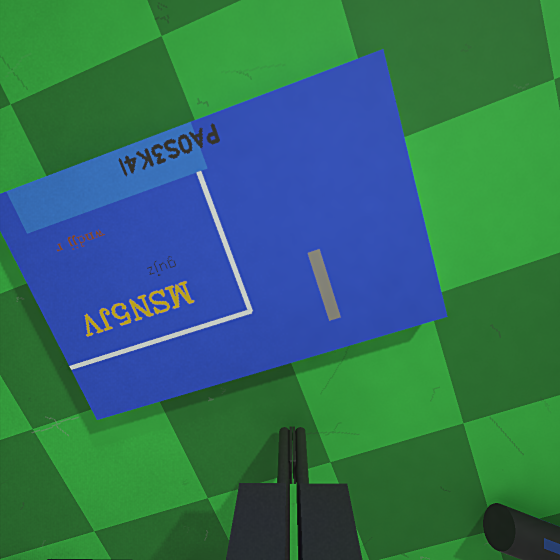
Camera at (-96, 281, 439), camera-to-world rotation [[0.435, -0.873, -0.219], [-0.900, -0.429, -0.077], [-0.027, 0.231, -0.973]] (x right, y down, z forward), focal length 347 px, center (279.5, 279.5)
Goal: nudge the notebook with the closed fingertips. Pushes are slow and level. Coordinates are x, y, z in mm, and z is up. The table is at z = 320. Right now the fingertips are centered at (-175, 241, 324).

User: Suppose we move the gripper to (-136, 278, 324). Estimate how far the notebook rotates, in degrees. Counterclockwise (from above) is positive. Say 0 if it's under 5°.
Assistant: 0
